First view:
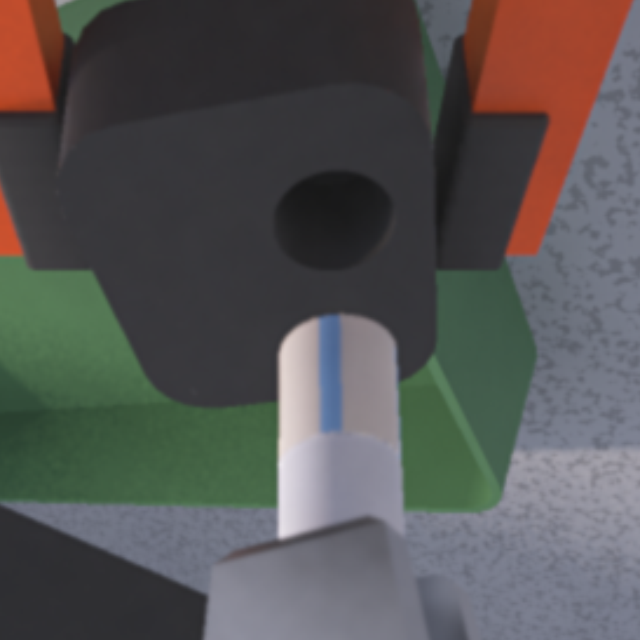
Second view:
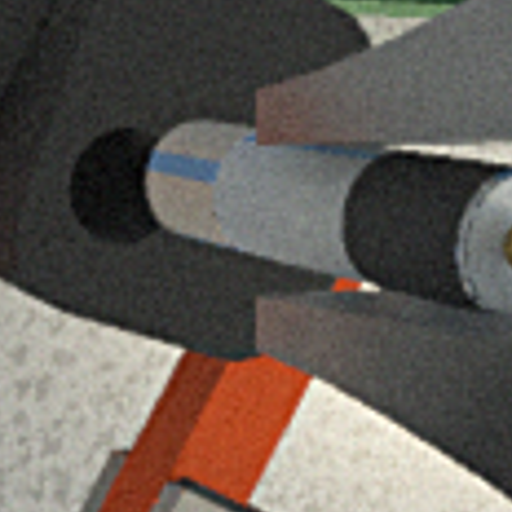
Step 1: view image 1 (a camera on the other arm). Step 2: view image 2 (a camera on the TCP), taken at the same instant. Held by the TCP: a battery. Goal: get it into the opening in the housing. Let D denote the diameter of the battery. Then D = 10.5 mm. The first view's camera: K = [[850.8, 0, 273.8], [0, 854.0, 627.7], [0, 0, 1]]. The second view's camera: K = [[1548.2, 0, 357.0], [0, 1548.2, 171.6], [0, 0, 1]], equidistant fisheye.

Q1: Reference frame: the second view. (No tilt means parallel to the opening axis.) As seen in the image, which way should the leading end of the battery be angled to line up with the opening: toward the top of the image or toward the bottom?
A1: top

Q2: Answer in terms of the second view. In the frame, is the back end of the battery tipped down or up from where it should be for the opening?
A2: up

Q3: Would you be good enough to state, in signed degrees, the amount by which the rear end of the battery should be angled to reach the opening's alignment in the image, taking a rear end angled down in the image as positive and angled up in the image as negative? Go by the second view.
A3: +2°

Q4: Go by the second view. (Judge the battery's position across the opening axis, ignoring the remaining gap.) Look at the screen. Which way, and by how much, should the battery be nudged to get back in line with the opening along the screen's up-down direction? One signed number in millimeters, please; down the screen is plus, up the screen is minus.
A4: +2.6 mm
